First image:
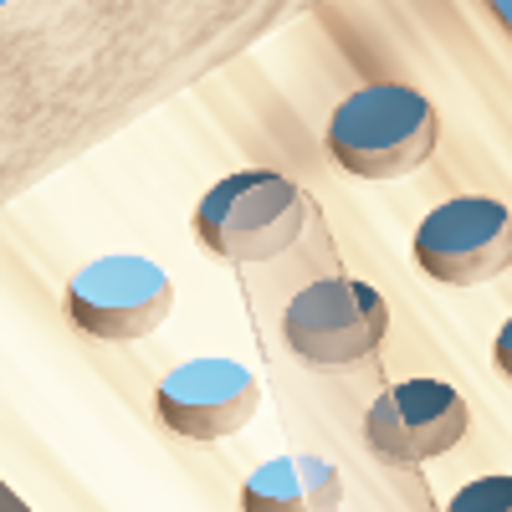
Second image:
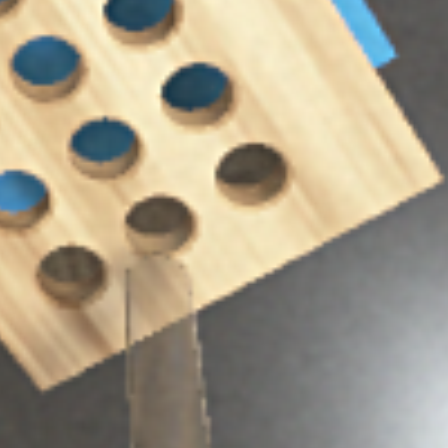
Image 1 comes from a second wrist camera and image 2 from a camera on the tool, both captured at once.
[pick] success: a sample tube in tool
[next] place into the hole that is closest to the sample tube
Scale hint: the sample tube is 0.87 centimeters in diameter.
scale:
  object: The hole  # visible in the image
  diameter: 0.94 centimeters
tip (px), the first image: [270, 220]
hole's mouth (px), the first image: [251, 221]
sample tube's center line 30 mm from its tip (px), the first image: [349, 445]
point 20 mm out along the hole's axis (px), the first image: [279, 357]
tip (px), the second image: [156, 279]
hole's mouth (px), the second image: [159, 228]
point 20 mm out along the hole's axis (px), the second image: [179, 312]
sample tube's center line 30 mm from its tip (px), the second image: [168, 422]
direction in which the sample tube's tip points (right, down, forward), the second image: [0.12, -0.42, 0.90]
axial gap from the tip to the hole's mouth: 6 mm
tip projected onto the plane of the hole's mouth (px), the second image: [151, 253]
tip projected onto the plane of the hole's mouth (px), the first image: [262, 181]
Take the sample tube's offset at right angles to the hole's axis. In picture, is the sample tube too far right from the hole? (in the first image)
Yes
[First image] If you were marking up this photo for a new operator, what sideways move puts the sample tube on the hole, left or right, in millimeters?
Left, 2 mm
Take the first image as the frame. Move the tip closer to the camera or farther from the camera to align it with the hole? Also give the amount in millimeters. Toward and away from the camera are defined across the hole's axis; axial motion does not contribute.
farther, 4 mm
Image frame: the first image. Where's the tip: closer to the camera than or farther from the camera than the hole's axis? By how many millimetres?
closer, 4 mm
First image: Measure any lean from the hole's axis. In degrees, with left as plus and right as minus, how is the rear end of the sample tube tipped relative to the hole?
-4°
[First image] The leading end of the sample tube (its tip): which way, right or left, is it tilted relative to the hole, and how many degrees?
Left, 4°
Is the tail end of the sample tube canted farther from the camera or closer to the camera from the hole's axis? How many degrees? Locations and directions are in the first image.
farther, 1°
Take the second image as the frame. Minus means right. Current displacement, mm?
2 mm
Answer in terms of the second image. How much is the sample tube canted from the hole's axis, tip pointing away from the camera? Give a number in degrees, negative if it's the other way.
1
